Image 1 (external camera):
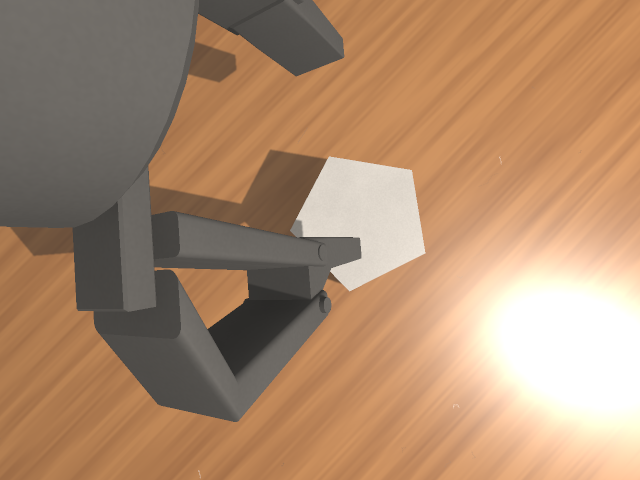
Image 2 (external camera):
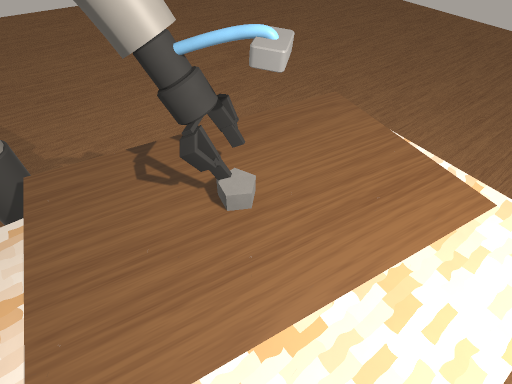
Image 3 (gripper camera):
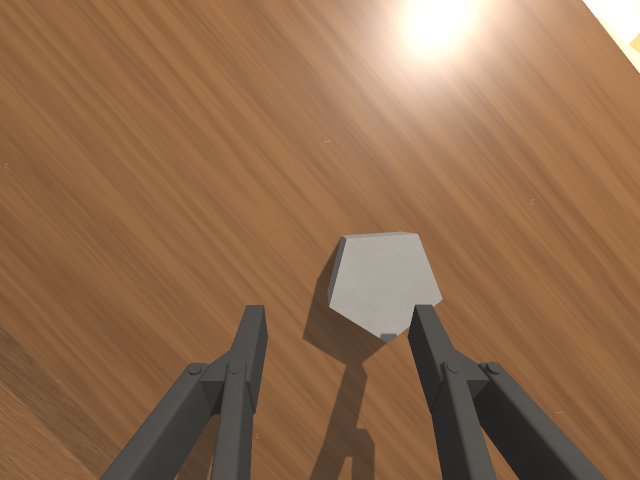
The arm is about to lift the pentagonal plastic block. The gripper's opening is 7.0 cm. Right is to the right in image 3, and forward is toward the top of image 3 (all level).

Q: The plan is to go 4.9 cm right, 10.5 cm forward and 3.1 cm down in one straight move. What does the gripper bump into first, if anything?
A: Nothing
